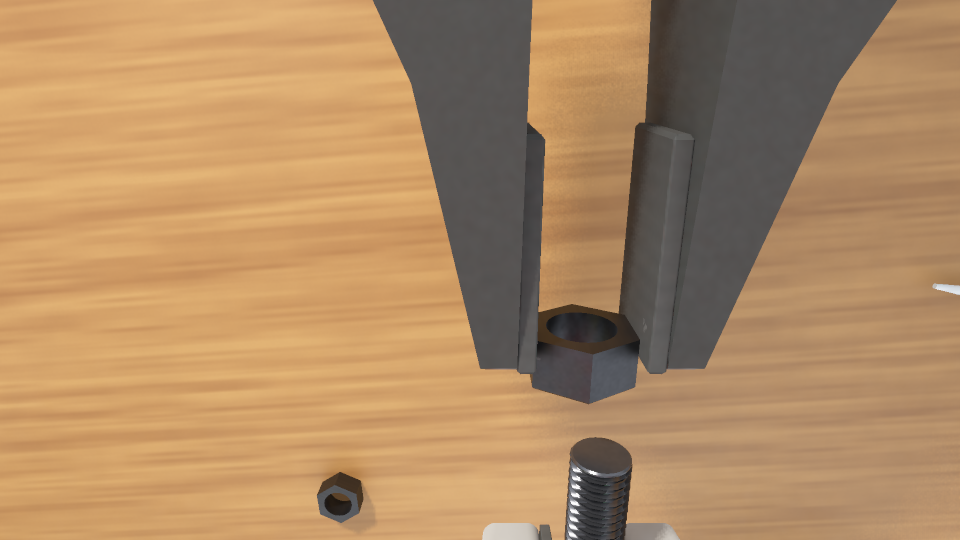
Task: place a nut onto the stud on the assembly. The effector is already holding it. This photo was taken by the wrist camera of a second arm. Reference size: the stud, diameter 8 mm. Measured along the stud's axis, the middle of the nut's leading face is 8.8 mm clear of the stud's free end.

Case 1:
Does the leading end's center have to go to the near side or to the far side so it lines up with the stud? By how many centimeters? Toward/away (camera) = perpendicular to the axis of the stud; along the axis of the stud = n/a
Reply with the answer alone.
Near side, 0.42 cm
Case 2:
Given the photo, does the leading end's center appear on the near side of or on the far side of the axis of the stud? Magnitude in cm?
Far side, 0.42 cm
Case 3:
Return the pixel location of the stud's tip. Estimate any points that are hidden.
[601, 454]
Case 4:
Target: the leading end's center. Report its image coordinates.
[578, 374]
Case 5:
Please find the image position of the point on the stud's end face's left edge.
[570, 450]
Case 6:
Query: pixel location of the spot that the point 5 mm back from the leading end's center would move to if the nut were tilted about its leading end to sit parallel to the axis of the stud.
[580, 339]
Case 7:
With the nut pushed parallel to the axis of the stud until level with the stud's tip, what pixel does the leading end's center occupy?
[574, 431]
